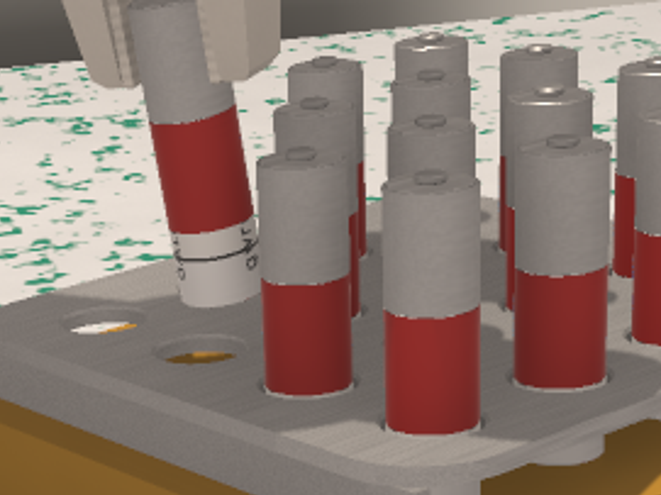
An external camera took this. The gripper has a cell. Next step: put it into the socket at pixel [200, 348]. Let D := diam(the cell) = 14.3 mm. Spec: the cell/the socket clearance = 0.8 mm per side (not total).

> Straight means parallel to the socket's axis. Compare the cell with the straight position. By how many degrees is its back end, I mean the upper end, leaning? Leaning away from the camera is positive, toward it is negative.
-2.8°
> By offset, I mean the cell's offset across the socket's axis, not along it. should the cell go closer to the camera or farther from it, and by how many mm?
farther from the camera, 9 mm
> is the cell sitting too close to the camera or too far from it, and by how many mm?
too close to the camera, 9 mm
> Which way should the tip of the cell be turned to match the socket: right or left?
Left
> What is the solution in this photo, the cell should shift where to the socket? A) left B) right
A
